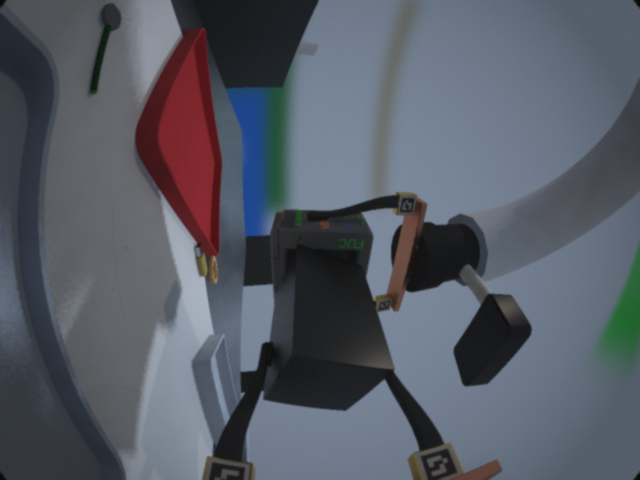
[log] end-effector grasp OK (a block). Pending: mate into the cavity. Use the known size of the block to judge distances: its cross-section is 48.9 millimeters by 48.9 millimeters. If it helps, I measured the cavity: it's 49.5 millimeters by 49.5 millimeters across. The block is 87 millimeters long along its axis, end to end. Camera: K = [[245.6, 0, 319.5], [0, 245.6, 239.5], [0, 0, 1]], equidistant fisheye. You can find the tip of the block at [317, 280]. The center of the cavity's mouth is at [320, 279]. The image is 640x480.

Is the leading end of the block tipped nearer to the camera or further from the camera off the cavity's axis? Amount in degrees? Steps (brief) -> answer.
If it were straight, the block would be seen about 38° from end-on
It's seen about 38° from end-on
Its tail end leans 38 - 38 = 0°
Final answer: 0°
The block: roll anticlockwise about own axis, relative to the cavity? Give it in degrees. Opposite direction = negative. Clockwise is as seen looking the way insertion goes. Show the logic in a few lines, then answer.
Across its leading end, its midline runs from [286, 271] to [346, 289]
Matched to the cavity, that would run from [284, 280] to [349, 281]
So it's rolled about 20° clockwise
Final answer: -20
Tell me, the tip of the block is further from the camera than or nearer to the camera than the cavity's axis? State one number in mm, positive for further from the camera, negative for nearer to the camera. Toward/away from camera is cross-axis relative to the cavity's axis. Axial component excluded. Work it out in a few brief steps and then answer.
Leading end at [317, 280], cavity at [320, 279]
Gap along the axis ≈ 1.9 mm
Pushed straight in, it lands at [317, 279]
Its miss has a component of 0.9 px nearer to the camera
Scale that way ≈ 1.06 px/mm
Offset = 0.9 / 1.06 = 0.8 mm
Final answer: -0.8
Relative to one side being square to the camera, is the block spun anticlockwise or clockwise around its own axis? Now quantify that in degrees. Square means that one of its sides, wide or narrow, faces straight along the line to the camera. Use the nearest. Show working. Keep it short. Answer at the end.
Across its leading end, its midline runs from [286, 271] to [346, 289]
Square to the camera, that would run from [284, 282] to [349, 278]
So it's rolled about 26° clockwise
Final answer: clockwise, 26°
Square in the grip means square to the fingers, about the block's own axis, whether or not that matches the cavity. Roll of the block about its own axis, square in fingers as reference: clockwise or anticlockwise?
clockwise
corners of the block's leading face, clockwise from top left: [298, 244], [360, 265], [333, 310], [276, 294]
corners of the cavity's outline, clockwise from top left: [286, 250], [358, 252], [349, 304], [288, 303]
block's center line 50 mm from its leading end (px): [320, 333]
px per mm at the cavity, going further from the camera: 1.1
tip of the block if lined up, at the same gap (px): [321, 281]
